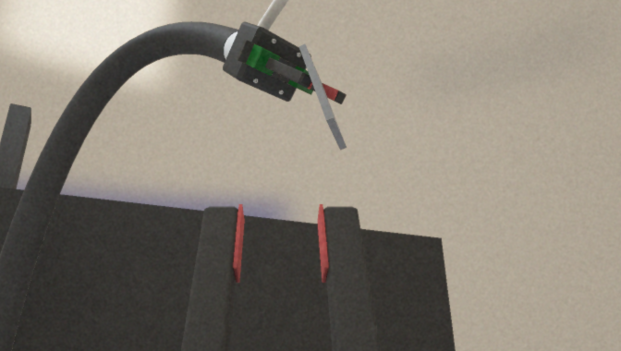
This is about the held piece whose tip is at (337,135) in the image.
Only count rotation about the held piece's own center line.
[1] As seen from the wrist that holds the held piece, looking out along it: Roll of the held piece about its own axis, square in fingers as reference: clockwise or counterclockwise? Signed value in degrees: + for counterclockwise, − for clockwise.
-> 30
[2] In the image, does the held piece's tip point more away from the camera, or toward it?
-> Toward
